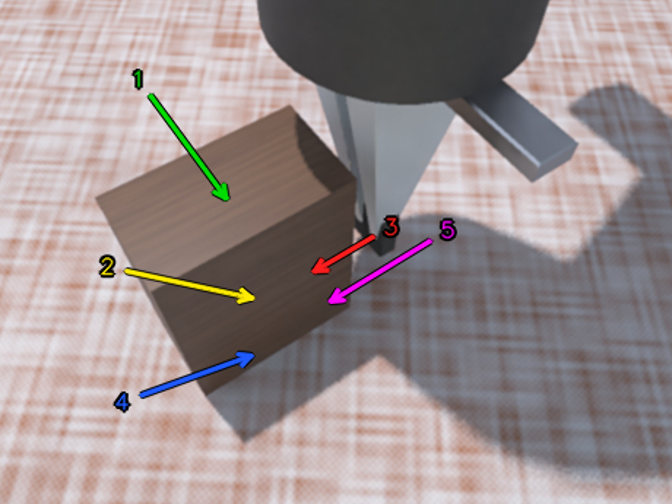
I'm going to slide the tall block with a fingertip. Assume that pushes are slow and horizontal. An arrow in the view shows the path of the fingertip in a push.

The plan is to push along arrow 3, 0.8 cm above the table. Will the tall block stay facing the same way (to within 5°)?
Yes.
